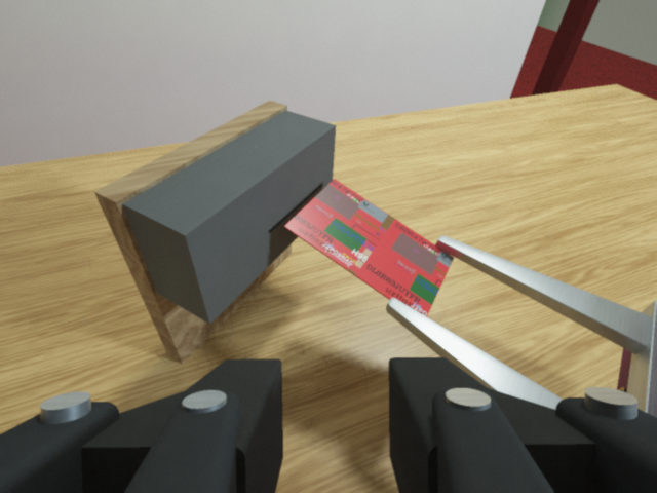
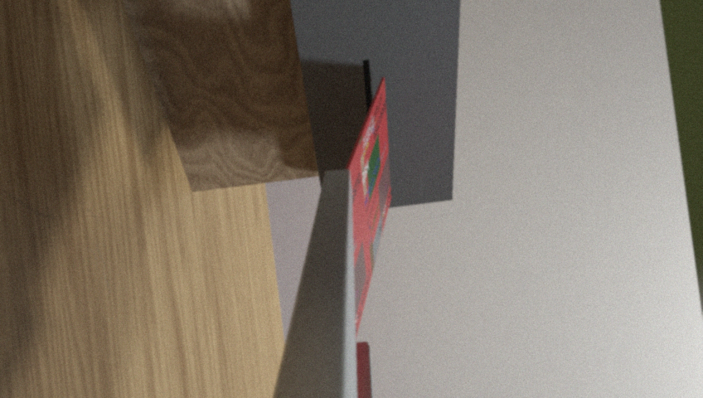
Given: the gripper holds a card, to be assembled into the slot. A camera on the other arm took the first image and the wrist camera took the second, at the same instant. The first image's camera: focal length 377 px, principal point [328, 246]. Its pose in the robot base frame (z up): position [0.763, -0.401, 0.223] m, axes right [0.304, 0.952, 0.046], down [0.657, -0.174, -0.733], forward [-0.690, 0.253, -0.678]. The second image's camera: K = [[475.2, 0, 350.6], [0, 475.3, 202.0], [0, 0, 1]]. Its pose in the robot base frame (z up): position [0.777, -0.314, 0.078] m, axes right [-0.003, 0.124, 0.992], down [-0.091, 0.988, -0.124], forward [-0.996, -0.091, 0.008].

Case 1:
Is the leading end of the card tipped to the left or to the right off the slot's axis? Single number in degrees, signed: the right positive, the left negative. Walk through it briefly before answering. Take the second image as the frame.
Leading end at [387, 142]
50 mm back along its center line: [361, 226]
If it were straight, that would be at [410, 222]
The difference has a component of 48.0 px to the left
At about 3.26 px/mm, that's 48.0 / 3.26 = 14.7 mm
Its rear end leans asin(14.7 / 50) = 17° that way, so its leading end points to the right
Final answer: +17

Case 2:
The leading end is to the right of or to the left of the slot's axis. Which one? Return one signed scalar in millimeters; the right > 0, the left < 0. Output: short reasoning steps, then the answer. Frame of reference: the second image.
Leading end at [387, 142], slot at [371, 127]
Gap along the axis ≈ 7.1 mm
Pushed straight in, it lands at [384, 133]
Its miss has a component of 11.3 px to the right
Scale that way ≈ 2.51 px/mm
Offset = 11.3 / 2.51 = 4.5 mm
Final answer: +4.5

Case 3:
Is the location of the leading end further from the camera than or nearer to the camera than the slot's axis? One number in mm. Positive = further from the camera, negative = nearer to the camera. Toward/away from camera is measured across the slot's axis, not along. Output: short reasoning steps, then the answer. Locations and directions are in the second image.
The second image: leading end at [387, 142], slot at [371, 127]
The first image: leading end at [311, 200], slot at [297, 206]
Let g be the gap along the axis, d the offset away from the second image's camera, and s the offset to the right in the second image
s ≈ 4.5 mm
In the second image it looks 7.0 mm out along the axis: 0.47 g + 0.88 d - 0.02 s = 7.0
In the first image it looks 5.9 mm out along the axis: 0.89 g + 0.28 d - 0.36 s = 5.9
Solving: g = 7.1 mm, d = 4.3 mm
Final answer: +4.3
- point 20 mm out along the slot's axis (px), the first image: [327, 218]
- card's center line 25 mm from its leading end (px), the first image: [347, 225]
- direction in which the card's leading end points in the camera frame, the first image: [-0.82, -0.56, 0.12]
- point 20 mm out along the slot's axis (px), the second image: [377, 153]
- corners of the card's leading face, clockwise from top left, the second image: [382, 80], [384, 80], [391, 194], [389, 194]
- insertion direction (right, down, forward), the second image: [-0.08, -0.59, 0.80]
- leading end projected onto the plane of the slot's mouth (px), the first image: [300, 196]
